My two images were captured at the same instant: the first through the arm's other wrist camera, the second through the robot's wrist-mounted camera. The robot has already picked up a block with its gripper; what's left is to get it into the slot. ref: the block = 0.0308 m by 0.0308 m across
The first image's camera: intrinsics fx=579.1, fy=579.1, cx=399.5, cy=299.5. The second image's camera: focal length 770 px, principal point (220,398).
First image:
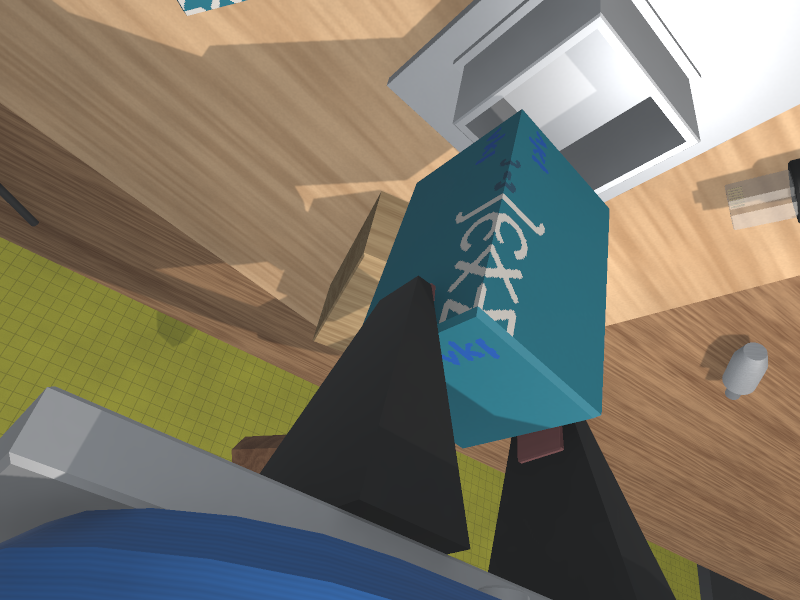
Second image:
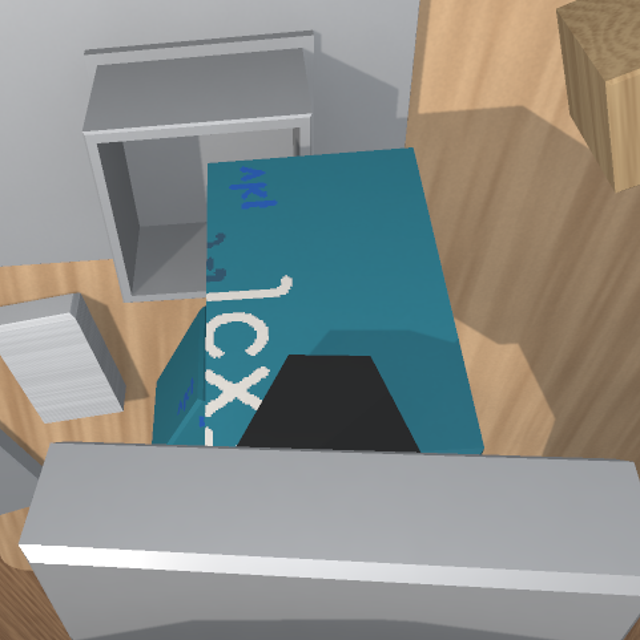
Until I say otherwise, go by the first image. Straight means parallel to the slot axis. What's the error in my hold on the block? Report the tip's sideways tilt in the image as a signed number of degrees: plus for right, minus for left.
4°
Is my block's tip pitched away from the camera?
Yes.
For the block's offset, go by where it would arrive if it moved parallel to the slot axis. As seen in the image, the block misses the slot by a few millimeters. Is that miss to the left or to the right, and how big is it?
To the left, 12.6 mm
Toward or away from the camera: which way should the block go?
Toward the camera
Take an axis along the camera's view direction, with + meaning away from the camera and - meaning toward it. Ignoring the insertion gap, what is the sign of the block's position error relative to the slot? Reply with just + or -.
+
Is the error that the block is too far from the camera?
Yes
